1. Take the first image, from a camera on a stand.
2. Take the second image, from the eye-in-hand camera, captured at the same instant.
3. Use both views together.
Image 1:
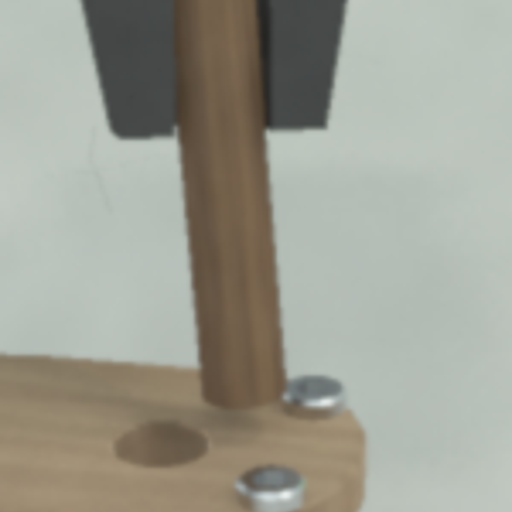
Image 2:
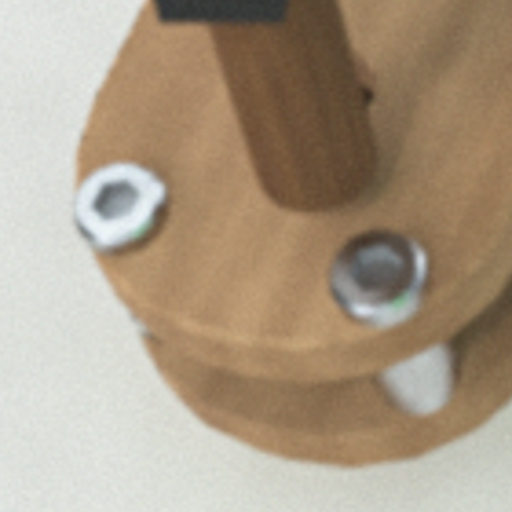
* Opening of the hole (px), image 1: (161, 444)
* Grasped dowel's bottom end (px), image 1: (244, 391)
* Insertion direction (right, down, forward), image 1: [0.03, 0.90, 0.44]
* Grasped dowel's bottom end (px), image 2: (316, 161)
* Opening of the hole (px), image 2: (308, 91)
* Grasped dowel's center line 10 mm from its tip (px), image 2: (283, 49)
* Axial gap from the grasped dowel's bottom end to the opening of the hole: 3.3 mm
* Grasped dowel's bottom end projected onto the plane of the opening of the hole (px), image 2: (329, 193)
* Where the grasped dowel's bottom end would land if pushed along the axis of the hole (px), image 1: (245, 428)
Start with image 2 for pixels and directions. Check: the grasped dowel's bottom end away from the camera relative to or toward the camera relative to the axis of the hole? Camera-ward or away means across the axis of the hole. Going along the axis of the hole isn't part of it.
Toward
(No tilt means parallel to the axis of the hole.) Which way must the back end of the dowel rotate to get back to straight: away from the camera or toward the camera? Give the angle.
Toward the camera, 2.0°
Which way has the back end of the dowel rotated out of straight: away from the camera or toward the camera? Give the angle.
Away from the camera, 2.0°
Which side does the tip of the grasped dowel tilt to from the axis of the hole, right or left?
Left
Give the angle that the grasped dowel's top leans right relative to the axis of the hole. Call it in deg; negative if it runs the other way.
+3.7
